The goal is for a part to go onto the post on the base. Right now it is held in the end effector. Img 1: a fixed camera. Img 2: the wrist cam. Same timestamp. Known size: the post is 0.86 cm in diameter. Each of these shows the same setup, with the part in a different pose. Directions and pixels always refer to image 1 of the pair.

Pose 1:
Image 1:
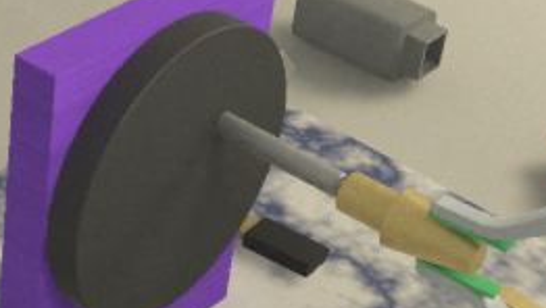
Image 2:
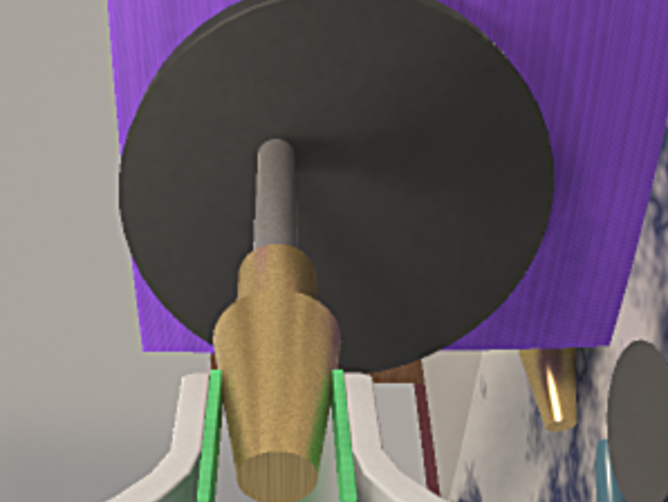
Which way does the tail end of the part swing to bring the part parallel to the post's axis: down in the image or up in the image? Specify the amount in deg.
0 degrees

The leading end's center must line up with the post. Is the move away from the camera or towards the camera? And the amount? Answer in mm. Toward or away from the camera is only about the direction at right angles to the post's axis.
towards, 0.1 mm
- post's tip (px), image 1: [340, 186]

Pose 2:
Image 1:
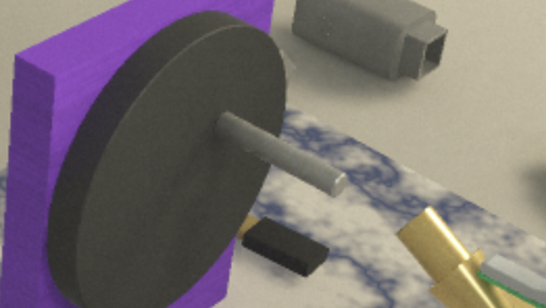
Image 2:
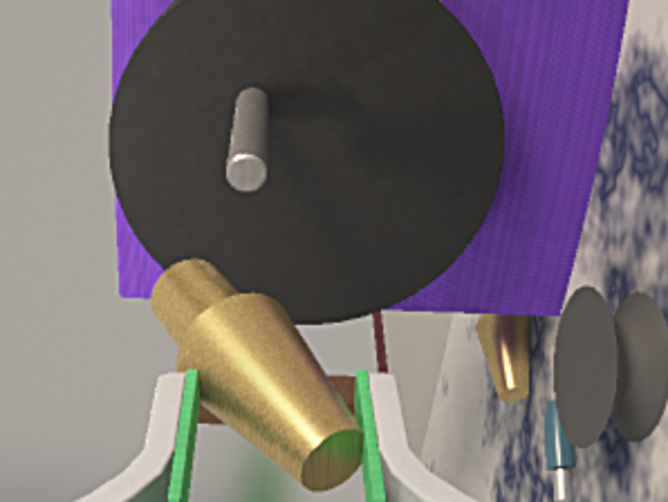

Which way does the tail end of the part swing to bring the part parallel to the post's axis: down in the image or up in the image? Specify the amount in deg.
up, 23 degrees

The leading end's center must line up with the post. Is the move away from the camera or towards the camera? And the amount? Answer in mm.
away, 13.8 mm
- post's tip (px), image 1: [340, 186]

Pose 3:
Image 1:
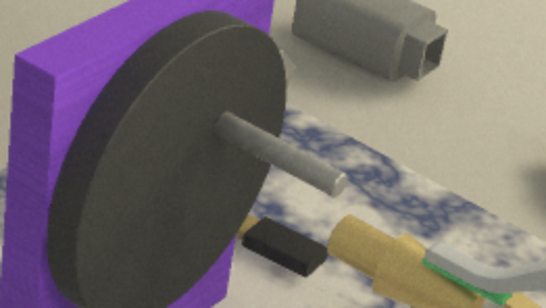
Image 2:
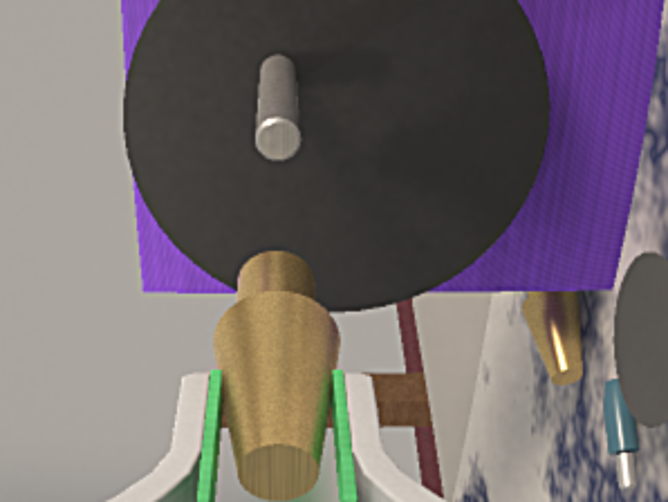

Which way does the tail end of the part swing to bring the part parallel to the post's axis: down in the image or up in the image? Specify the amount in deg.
up, 1 degree

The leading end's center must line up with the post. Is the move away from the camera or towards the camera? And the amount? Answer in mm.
away, 17.8 mm
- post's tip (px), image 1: [340, 186]

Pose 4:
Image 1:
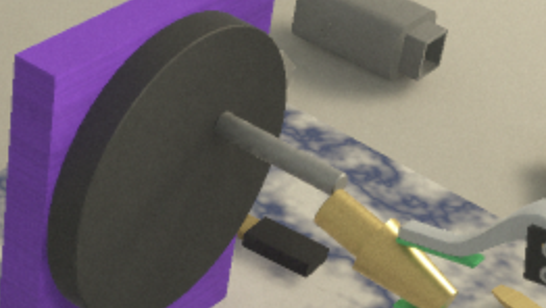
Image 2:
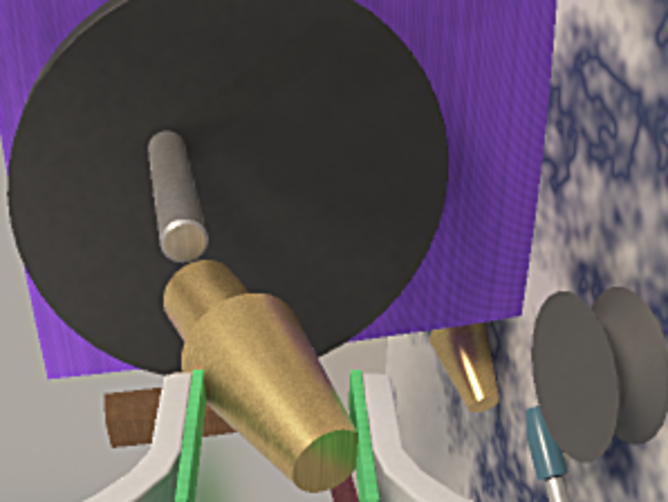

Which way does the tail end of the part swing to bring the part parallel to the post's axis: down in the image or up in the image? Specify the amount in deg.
up, 11 degrees

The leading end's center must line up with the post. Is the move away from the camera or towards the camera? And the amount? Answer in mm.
away, 6.5 mm
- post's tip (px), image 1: [340, 186]
